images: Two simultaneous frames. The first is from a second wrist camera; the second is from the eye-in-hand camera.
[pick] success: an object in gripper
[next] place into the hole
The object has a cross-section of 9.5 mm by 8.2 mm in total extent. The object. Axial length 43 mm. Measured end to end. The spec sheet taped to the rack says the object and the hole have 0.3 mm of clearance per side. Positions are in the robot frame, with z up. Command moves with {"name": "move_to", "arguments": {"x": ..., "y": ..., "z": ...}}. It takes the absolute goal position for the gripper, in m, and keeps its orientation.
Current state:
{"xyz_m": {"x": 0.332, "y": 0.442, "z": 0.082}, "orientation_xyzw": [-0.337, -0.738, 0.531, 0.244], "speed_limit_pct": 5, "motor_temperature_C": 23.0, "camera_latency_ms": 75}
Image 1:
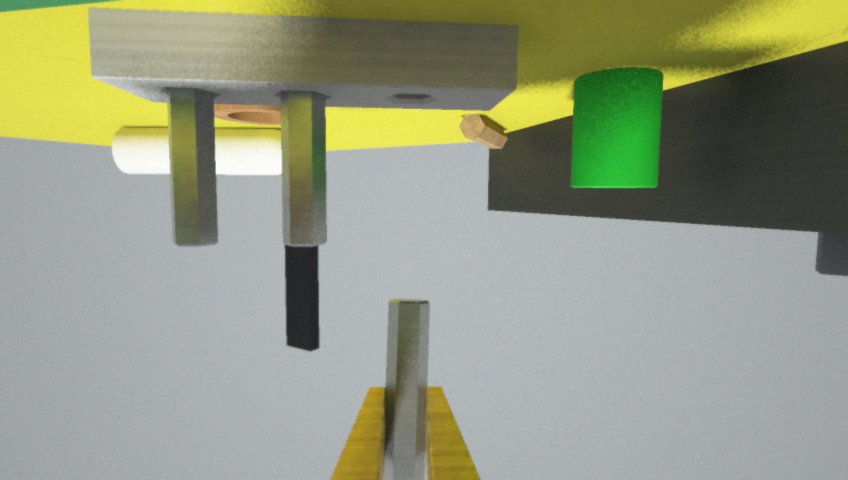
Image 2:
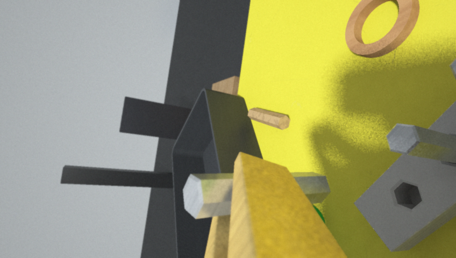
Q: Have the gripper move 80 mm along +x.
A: {"name": "move_to", "arguments": {"x": 0.412, "y": 0.442, "z": 0.082}}
